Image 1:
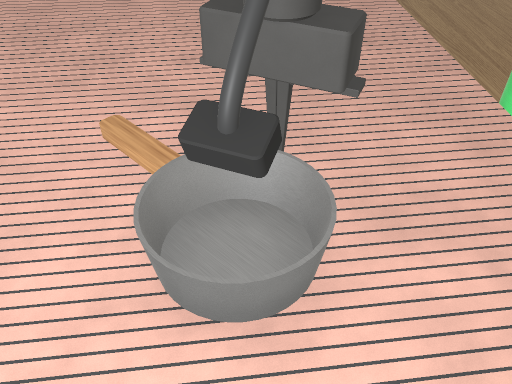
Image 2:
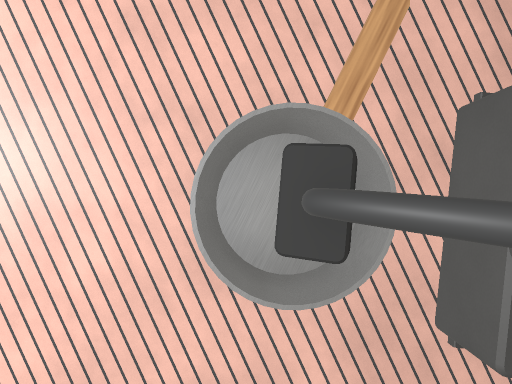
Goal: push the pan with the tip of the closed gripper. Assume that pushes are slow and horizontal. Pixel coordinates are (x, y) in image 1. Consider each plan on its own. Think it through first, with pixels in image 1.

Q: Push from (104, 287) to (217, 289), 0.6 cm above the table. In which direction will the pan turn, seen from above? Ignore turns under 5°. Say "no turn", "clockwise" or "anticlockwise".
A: Center of mass: (231, 231)
Looking along the push, its line passes 4.4 cm right of the center of mass.
Pushing on the right turns it counterclockwise.
Answer: anticlockwise

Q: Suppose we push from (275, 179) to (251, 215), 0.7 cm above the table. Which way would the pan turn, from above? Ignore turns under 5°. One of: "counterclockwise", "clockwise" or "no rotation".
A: Center of mass: (231, 231)
Looking along the push, its line passes 0.1 cm left of the center of mass.
That leaves almost no lever to turn it.
Answer: no rotation
